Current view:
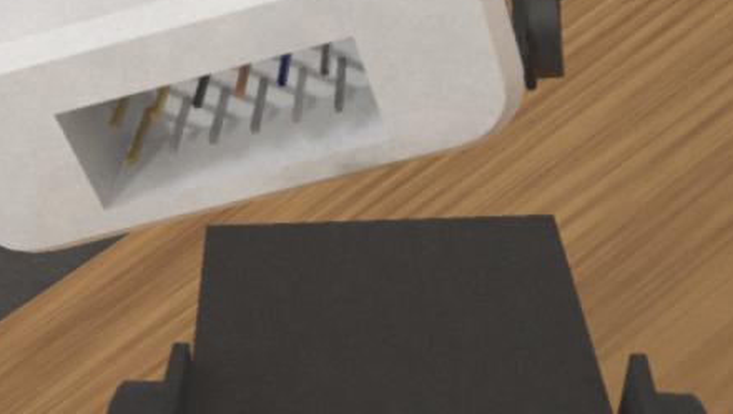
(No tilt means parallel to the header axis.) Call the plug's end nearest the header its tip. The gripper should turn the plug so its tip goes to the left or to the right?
So the tip goes to the right.
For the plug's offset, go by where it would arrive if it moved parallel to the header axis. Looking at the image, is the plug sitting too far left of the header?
No
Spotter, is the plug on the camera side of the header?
No
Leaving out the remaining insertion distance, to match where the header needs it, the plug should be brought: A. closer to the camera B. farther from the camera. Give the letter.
A
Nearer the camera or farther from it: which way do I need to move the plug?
Nearer the camera.
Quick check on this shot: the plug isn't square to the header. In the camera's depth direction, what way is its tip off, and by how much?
Toward the camera, 4°
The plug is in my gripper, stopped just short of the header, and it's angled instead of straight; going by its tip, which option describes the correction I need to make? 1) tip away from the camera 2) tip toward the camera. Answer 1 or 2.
1
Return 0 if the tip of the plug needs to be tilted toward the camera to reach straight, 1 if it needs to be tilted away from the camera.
1
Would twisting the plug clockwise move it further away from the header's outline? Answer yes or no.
Yes
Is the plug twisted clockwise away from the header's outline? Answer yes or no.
Yes
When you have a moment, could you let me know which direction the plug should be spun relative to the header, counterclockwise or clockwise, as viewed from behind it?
Counterclockwise
